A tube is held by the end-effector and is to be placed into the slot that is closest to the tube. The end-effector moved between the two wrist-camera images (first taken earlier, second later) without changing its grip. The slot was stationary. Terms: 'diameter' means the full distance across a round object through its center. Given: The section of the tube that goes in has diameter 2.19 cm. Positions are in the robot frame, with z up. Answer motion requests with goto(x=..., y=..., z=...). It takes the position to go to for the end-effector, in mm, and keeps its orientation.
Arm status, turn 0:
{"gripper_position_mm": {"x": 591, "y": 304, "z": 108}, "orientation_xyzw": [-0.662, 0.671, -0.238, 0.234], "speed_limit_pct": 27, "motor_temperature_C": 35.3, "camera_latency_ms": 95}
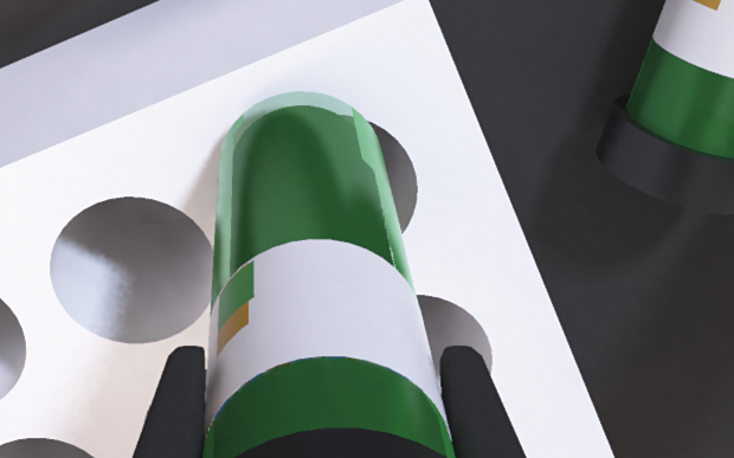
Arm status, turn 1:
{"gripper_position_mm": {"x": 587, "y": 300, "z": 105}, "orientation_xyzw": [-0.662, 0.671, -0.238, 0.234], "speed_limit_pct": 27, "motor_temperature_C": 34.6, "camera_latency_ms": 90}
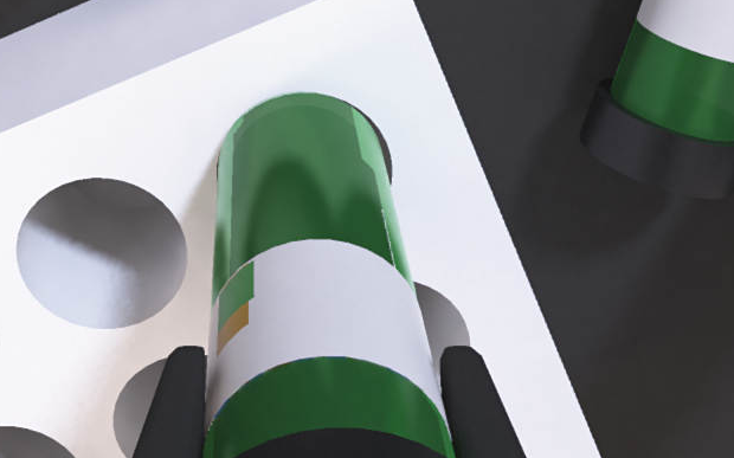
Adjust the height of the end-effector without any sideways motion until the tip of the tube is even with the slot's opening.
goto(x=587, y=300, z=105)
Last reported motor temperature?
34.6 C
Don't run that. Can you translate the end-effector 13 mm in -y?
goto(x=587, y=287, z=105)
